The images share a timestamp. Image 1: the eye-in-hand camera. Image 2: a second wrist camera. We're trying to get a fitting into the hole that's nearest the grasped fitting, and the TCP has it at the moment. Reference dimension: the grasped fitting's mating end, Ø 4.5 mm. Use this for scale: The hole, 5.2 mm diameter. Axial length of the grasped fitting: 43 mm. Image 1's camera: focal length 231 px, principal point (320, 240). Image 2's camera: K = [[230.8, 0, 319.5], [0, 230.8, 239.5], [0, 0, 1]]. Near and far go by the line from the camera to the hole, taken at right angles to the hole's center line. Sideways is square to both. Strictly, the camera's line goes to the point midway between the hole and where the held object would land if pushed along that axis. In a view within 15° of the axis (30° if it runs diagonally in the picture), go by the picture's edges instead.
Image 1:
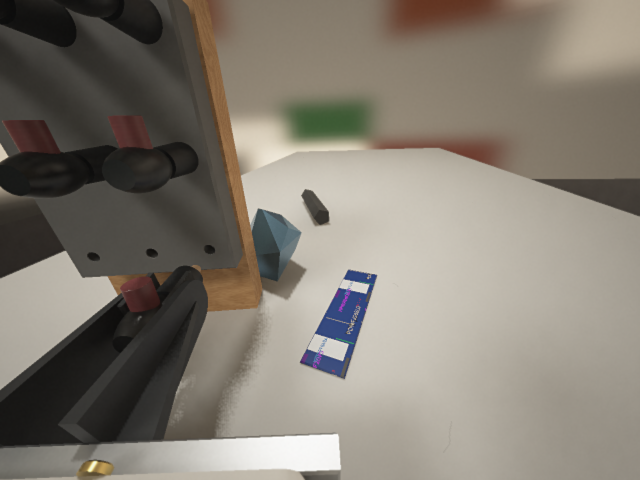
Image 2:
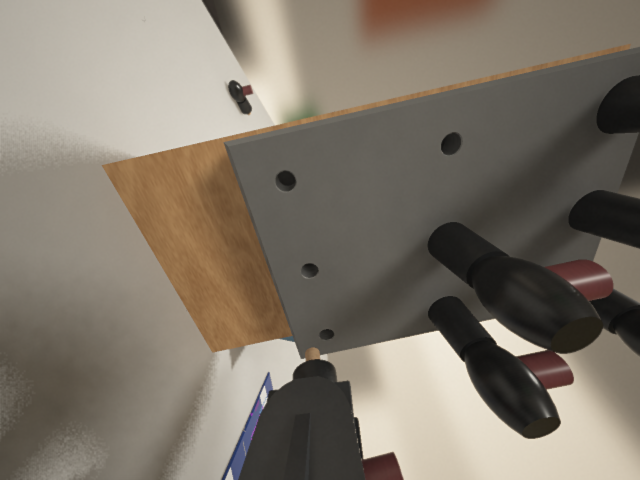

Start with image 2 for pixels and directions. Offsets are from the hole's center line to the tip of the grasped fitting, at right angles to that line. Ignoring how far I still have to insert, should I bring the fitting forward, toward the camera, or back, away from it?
I should bring it back.

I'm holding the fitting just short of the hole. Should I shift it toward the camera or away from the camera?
I should shift it away from the camera.

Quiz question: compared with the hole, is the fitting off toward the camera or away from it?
Toward it

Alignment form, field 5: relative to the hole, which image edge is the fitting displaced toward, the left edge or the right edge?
Left edge
